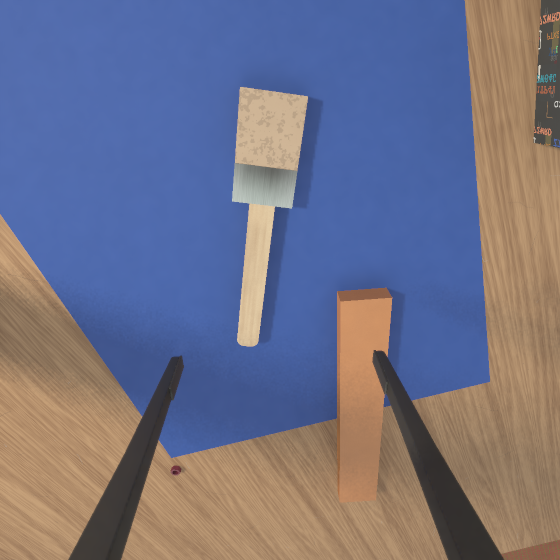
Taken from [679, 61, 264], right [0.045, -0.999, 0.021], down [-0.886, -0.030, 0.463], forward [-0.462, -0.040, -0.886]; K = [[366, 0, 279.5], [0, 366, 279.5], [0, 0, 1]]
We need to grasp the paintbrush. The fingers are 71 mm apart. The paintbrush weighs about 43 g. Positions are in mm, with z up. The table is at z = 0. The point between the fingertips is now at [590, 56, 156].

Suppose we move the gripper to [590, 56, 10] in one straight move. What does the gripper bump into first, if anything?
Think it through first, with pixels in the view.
Path of the gripper's tip: [278, 358] to [274, 227]
Height above the table: 156 mm to 10 mm
Nothing is in the way.
Answer: Nothing

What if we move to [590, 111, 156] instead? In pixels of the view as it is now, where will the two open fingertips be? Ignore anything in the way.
[30, 357] and [224, 351]

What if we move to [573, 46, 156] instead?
[209, 393] and [389, 388]

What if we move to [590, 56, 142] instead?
[190, 337] and [364, 332]

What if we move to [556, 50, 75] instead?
[224, 315] and [340, 312]

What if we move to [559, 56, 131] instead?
[199, 377] and [349, 372]

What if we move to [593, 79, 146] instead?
[129, 334] and [310, 329]

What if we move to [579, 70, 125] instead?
[167, 333] and [321, 329]

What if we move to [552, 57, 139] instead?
[193, 398] and [346, 394]
